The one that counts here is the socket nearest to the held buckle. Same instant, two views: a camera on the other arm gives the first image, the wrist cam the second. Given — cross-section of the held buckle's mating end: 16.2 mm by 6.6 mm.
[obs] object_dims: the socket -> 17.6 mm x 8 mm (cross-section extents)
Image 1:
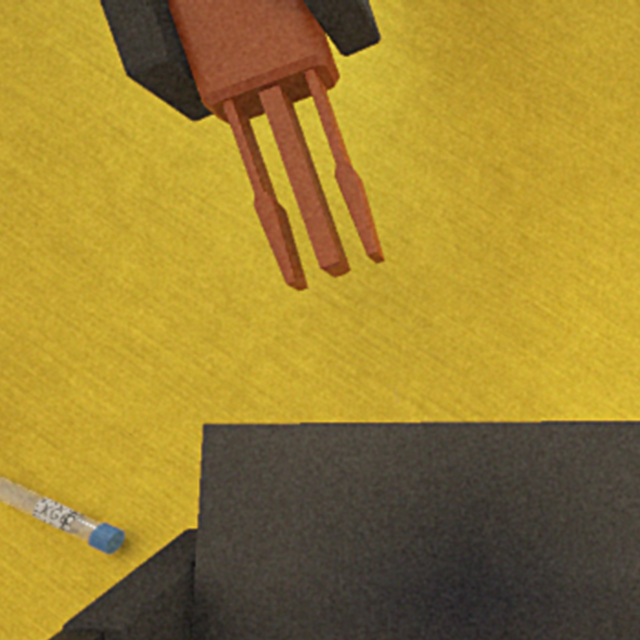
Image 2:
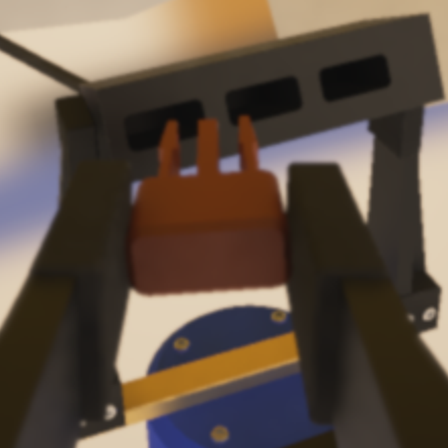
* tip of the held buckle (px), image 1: (336, 272)
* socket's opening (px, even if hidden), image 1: (317, 434)
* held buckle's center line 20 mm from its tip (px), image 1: (293, 146)
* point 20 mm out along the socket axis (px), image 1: (321, 304)
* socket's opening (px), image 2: (166, 125)
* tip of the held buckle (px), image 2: (209, 135)
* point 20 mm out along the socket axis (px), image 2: (189, 134)
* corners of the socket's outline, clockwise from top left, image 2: (121, 116), (201, 97), (208, 133), (130, 153)
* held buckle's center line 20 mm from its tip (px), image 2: (209, 179)
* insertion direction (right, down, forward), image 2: [-0.27, -0.01, 0.96]
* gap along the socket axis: 25.1 mm
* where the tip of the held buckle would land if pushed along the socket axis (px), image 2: (176, 123)
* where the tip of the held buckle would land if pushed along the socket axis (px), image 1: (333, 434)
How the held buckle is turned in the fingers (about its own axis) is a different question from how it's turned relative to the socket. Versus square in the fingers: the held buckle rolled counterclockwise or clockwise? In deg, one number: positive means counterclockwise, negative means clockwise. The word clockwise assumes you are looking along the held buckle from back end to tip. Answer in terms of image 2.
5
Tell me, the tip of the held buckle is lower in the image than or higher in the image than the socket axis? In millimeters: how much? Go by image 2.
0.2 mm higher
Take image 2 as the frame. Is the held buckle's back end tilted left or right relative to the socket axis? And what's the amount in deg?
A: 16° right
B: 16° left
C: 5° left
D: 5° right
B
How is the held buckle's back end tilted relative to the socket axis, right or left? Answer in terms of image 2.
left
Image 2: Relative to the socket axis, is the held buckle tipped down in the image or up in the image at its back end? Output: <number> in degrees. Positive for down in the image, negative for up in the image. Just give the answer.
13
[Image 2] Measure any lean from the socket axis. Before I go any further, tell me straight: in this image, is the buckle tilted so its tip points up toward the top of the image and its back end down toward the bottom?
Yes
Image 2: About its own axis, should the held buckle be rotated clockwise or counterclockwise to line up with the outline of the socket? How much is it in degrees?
6° counterclockwise
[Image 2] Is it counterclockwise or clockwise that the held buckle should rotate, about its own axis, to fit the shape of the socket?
counterclockwise
